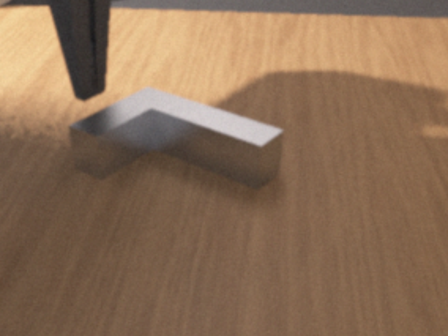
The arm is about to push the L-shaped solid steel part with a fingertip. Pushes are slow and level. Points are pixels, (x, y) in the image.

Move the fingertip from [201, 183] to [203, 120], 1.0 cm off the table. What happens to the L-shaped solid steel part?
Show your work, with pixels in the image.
In the image, it goes mostly up.
The center of mass is at [172, 135].
The push's line passes right of the center of mass.
Pushing up, right of the center of mass, turns it counterclockwise.
Answer: It slides, and turns counterclockwise by about 45° (seen from above).
